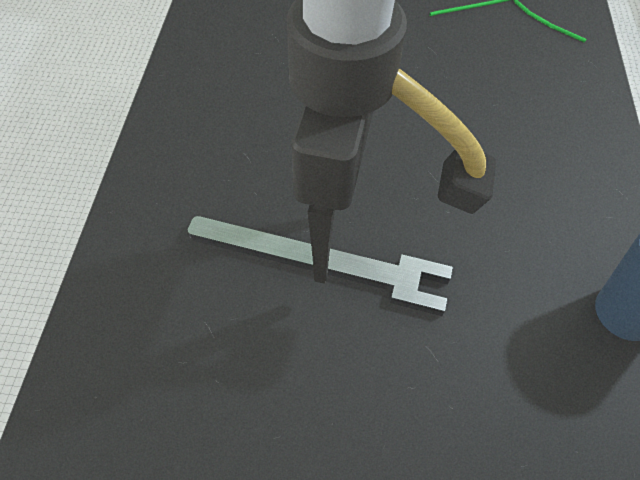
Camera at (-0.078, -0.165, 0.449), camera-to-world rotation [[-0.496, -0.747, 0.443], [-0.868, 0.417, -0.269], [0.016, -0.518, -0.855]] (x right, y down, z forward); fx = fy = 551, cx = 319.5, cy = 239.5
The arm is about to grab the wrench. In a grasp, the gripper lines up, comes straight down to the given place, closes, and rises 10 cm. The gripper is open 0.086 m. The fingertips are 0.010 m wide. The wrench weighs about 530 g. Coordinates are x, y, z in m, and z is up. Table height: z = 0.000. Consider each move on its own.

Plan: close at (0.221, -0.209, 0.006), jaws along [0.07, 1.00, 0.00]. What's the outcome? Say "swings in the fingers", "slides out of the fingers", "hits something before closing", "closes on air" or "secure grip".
slides out of the fingers

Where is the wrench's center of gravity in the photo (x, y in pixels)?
(327, 261)

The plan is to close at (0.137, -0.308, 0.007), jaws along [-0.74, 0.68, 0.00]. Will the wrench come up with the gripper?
Yes.

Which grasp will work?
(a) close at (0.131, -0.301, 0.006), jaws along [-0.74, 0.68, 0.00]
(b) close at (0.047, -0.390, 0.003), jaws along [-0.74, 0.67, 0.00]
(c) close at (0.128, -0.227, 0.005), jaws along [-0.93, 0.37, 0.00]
(a)

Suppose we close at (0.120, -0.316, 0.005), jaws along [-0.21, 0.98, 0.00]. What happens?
It swings in the fingers, since they grip too far from its center of mass.

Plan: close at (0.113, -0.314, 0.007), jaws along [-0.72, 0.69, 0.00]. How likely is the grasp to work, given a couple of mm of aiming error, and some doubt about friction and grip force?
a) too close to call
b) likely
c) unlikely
b

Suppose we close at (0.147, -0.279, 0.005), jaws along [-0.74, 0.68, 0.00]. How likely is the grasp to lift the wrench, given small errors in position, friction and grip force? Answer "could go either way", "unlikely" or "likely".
likely

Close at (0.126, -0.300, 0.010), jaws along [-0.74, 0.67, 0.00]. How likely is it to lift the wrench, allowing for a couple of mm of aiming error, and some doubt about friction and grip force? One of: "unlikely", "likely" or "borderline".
borderline
